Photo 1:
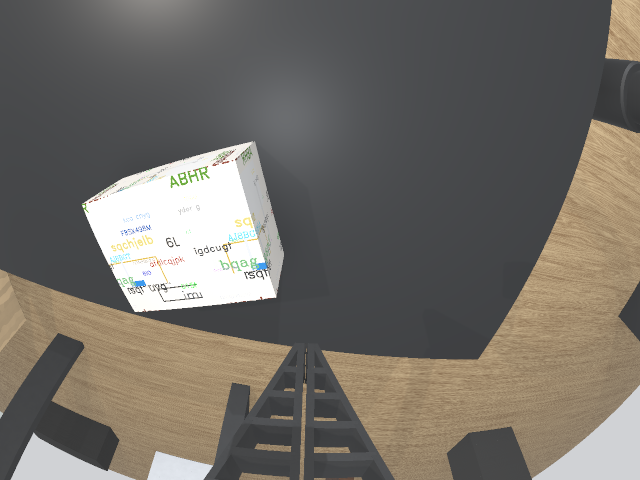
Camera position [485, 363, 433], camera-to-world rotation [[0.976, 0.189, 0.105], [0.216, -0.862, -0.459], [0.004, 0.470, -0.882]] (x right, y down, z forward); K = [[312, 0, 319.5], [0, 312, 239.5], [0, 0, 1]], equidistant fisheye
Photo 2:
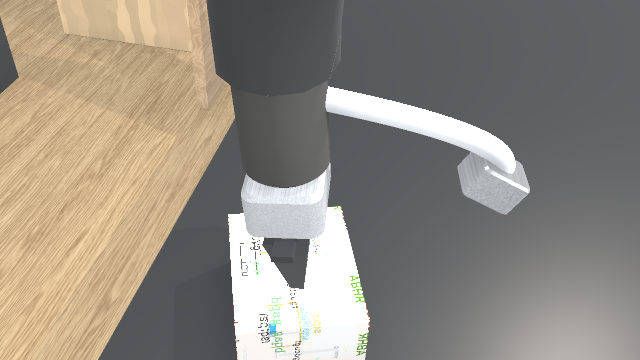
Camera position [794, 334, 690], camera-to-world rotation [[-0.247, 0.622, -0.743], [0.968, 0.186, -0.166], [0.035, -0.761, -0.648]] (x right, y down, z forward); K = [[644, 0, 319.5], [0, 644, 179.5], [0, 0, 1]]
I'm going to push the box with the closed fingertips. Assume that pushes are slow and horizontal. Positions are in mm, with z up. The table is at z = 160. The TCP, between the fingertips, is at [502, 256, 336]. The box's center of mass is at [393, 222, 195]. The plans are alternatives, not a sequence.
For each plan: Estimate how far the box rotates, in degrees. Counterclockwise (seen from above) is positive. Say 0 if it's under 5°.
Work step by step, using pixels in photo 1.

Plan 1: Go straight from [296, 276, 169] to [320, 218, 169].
Center of mass: [186, 231]
Path: [113, 153] to [133, 210]
Looking along the push, its line passes 70 mm right of the center of mass.
Pushing on the right turns it counterclockwise.
Answer: 26

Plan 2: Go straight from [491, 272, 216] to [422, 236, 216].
Center of mass: [186, 231]
Path: [300, 210] to [209, 233]
Looking along the push, its line passes 1 mm left of the center of mass.
That leaves almost no lever to turn it.
Answer: 0

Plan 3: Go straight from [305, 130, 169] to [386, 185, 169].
Center of mass: [186, 231]
Path: [128, 276] to [188, 249]
Looking along the push, its line passes 26 mm right of the center of mass.
Pushing on the right turns it counterclockwise.
Answer: 23

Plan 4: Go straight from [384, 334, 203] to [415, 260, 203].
Center of mass: [186, 231]
Path: [180, 105] to [208, 199]
Looking along the push, its line passes 34 mm left of the center of mass.
Pushing on the left turns it clockwise.
Answer: -19

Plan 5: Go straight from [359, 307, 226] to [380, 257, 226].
Center of mass: [186, 231]
Path: [136, 141] to [157, 206]
Looking along the push, its line passes 1 mm left of the center of mass.
That leaves almost no lever to turn it.
Answer: 0
